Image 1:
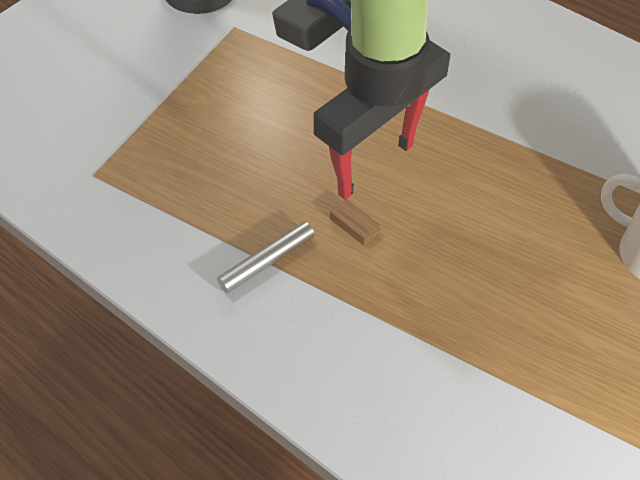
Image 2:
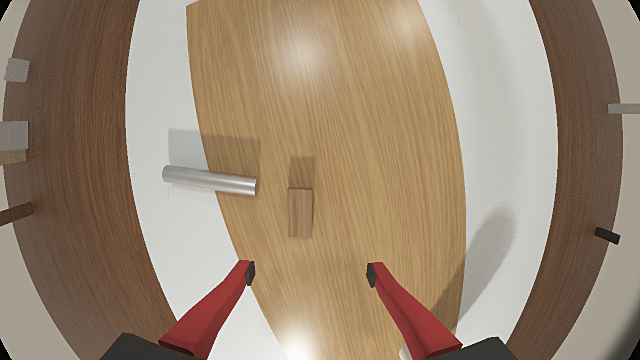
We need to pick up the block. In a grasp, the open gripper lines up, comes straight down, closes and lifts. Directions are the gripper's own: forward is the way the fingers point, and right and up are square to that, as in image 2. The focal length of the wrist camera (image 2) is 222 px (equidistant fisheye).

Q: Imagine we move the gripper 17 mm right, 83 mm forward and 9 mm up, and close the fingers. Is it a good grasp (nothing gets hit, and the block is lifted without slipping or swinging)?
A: No

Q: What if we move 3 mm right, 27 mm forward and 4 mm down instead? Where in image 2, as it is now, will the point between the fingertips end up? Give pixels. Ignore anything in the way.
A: (314, 254)

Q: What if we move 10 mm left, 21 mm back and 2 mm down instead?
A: (291, 293)
